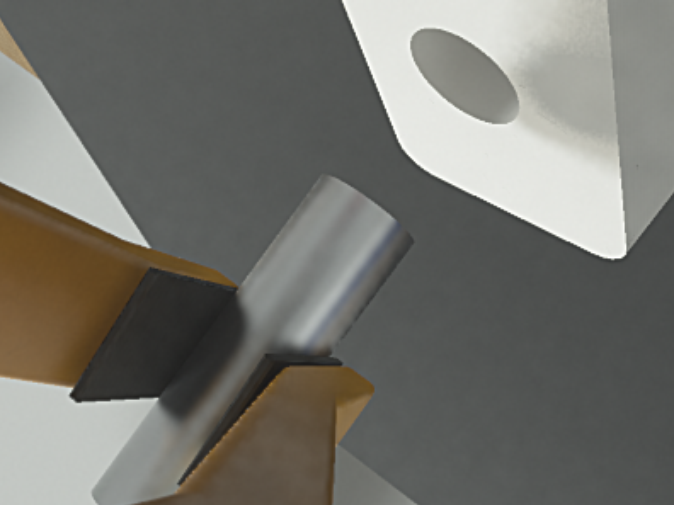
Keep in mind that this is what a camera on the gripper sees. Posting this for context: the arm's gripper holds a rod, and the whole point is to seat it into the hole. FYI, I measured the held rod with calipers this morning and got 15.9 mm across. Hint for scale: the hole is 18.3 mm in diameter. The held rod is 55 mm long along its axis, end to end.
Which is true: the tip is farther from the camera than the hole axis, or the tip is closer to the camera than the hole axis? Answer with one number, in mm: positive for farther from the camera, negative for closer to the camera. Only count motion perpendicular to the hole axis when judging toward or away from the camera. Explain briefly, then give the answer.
Tip at [367, 209], hole at [463, 77]
Gap along the axis ≈ 22.3 mm
Pushed straight in, it lands at [465, 86]
Its miss has a component of 6.0 px farther from the camera
Scale that way ≈ 3.29 px/mm
Offset = 6.0 / 3.29 = 1.8 mm
Answer: 1.8
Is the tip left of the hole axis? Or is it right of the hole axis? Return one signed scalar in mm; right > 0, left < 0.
1.0
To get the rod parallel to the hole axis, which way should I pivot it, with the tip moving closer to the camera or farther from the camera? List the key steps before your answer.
If it were straight, the rod would be seen about 73° from end-on
It's seen about 81° from end-on
Its back end leans 81 - 73 = 8° farther from the camera, so its tip points closer to the camera
Answer: Farther
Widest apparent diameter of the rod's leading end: 115 px
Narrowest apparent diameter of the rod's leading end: 18 px
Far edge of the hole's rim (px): [446, 100]
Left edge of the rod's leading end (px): [321, 175]
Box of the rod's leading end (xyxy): [321, 174, 414, 243]
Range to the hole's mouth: 14.6 cm
